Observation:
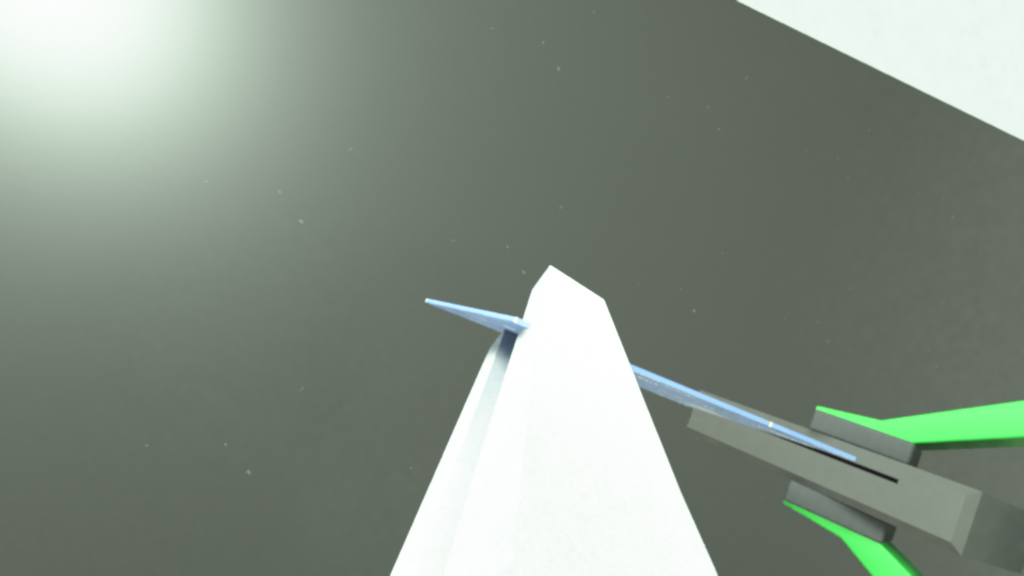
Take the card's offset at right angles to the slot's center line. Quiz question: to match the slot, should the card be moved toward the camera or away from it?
Away from it
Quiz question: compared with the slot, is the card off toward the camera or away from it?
Toward it
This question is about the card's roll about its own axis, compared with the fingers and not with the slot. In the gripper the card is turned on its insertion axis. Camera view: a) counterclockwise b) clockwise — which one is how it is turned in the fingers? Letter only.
a
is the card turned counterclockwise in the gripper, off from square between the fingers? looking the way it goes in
yes
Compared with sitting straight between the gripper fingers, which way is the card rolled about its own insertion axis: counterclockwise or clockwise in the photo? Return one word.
counterclockwise
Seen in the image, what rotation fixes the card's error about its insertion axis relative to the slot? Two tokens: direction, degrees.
clockwise 2.5
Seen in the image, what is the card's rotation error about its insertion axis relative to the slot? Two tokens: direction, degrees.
anticlockwise 2.5
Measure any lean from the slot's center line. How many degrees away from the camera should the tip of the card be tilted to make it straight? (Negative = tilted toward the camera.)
8.4°
